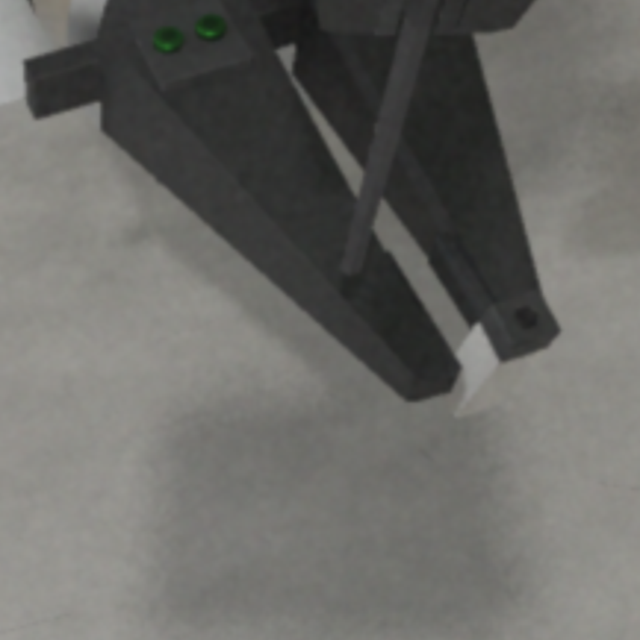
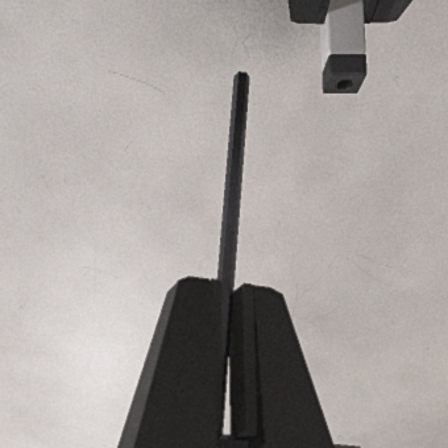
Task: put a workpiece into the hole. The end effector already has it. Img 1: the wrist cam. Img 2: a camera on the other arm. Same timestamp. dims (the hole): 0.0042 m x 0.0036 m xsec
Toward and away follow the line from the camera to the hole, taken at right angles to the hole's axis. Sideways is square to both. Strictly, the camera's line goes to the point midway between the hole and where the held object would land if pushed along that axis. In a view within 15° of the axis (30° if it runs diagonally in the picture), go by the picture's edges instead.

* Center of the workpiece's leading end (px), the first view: (350, 266)
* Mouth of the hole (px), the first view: (526, 317)
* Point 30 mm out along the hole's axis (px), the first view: (625, 192)
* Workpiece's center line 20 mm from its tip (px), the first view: (375, 175)
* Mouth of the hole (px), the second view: (344, 84)
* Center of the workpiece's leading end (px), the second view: (241, 75)
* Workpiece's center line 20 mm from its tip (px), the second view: (234, 165)
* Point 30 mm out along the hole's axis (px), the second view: (350, 210)
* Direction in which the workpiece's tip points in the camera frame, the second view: [0.09, -0.97, 0.22]
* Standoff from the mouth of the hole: 6 mm
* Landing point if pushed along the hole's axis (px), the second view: (241, 47)
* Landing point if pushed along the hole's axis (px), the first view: (339, 290)
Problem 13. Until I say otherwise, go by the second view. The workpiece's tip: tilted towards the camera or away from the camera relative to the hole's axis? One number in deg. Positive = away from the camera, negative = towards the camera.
4
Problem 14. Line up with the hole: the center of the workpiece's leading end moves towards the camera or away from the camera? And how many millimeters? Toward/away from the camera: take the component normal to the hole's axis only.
17 mm away
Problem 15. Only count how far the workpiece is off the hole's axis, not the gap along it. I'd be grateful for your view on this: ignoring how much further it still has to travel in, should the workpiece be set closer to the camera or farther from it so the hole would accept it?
farther
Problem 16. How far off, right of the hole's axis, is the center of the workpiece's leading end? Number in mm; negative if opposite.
-21
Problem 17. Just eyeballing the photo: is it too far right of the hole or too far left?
It's too far left.
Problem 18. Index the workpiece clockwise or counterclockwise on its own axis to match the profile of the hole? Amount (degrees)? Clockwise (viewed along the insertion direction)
Unclear from this view: somewhere between 10° clockwise and 21° counterclockwise. A closer look or another angle would help.
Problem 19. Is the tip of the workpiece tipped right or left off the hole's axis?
Right
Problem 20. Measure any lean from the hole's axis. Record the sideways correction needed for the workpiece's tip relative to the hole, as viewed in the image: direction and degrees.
Left, 4°
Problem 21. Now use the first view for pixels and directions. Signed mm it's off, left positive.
25 mm
